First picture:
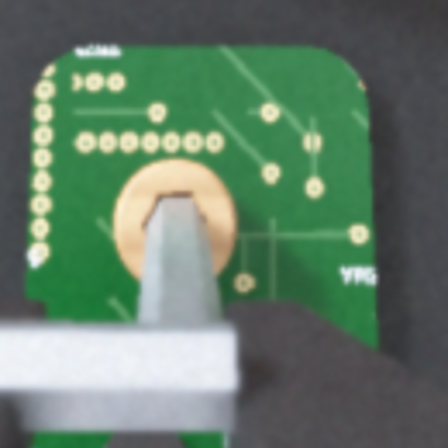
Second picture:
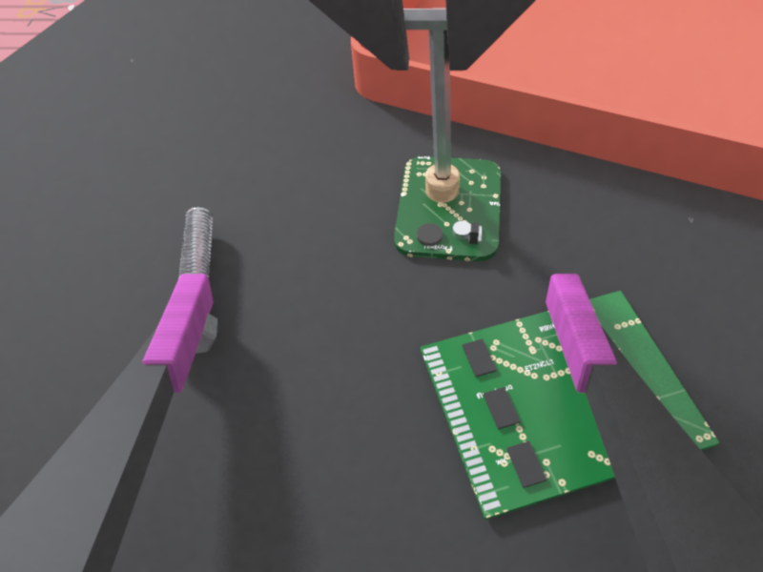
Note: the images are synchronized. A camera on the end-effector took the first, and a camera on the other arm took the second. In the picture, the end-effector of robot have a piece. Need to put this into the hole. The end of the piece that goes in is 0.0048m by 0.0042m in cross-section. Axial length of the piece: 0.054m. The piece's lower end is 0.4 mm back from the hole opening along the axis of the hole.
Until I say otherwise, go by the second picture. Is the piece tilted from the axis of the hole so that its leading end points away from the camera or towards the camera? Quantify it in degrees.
Away, 5 degrees
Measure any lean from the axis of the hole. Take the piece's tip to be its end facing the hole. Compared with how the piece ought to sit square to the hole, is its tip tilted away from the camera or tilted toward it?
Away from the camera
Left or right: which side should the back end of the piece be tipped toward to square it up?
Right
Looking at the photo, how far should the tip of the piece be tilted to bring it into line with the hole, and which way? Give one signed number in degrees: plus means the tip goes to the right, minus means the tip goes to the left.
-2°
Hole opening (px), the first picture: (176, 225)
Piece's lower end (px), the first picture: (176, 225)
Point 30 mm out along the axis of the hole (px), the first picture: (196, 242)
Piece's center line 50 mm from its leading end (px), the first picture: (182, 367)
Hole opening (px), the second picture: (442, 174)
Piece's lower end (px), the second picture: (442, 173)
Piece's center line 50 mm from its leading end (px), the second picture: (439, 25)
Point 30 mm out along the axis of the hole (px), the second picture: (445, 88)
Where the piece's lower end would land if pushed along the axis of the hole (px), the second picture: (442, 174)
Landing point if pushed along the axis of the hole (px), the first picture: (176, 225)
